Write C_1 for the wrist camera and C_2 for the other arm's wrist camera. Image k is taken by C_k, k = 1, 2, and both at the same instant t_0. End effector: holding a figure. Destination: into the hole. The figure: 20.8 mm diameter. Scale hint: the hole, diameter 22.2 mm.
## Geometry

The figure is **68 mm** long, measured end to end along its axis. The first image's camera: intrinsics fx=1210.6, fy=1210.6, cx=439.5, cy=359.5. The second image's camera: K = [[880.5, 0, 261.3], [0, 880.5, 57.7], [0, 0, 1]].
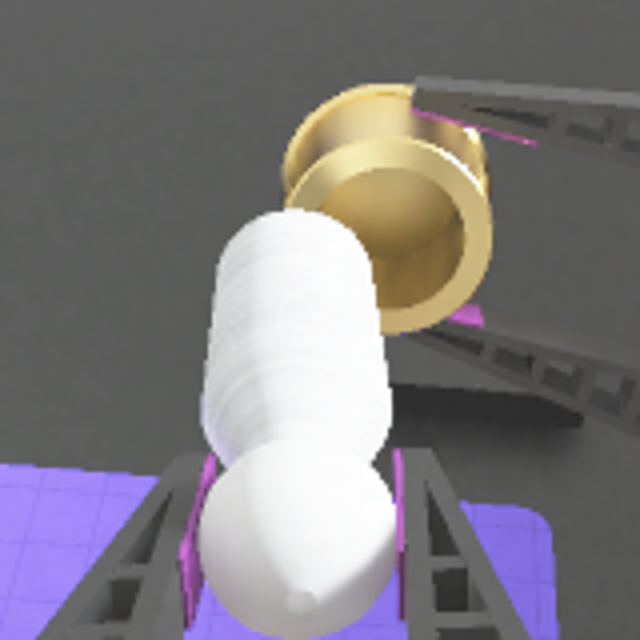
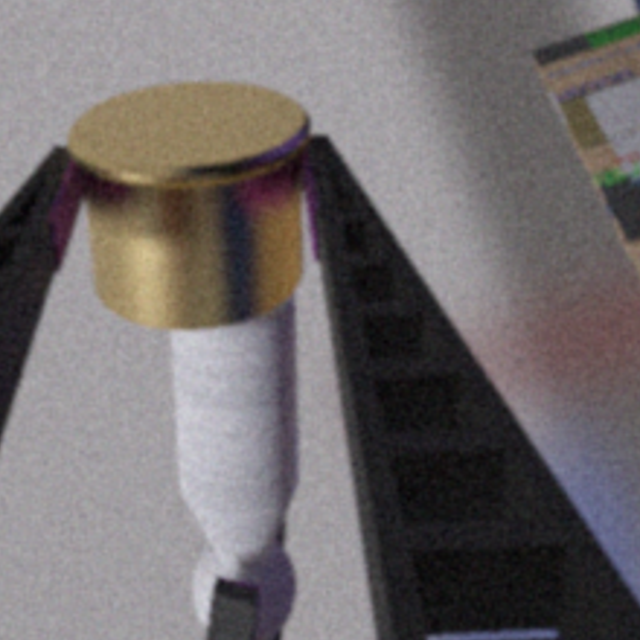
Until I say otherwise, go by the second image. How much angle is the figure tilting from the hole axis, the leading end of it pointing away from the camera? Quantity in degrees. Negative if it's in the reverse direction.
3

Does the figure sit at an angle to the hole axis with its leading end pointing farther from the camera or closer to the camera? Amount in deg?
Farther, 3°

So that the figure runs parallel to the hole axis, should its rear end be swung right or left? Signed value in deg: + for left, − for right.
-1

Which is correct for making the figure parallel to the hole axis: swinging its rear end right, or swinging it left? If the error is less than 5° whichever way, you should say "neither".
neither

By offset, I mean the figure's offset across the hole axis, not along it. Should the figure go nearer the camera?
Yes

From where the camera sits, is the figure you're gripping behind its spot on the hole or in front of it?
Behind

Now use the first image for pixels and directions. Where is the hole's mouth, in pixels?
(388, 240)

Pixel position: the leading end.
(295, 280)

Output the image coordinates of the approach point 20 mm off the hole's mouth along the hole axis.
(391, 298)

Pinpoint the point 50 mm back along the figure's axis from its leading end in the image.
(298, 487)

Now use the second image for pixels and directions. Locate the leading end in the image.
(232, 292)

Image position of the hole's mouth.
(199, 270)

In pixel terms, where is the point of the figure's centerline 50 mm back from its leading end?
(243, 546)

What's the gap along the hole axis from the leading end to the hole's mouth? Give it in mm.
12 mm

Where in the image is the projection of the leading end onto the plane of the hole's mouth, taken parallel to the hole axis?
(229, 229)

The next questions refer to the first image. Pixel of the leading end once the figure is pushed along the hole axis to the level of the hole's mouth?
(299, 248)
